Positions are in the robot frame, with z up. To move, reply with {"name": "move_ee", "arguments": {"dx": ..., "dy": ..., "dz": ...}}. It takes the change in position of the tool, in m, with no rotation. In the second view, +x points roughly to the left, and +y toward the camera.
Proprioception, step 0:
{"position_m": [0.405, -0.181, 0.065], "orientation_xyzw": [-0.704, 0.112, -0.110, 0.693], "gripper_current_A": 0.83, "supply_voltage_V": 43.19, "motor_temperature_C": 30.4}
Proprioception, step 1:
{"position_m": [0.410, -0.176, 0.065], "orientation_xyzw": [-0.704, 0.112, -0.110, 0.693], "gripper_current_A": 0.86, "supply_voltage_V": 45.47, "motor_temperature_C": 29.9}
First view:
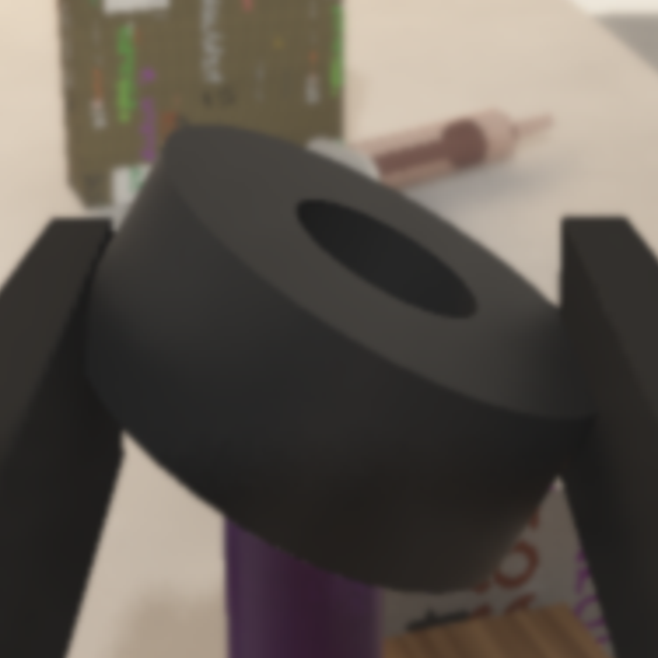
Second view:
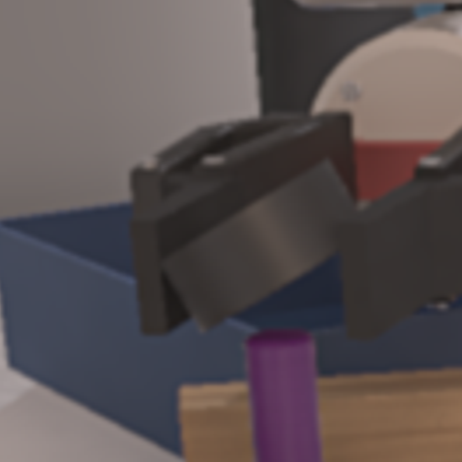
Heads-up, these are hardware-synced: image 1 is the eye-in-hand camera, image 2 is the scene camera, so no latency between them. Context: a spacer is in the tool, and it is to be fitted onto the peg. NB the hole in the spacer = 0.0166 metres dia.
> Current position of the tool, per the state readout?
[0.410, -0.176, 0.065]

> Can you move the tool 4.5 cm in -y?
{"name": "move_ee", "arguments": {"dx": 0.000, "dy": -0.045, "dz": 0.000}}
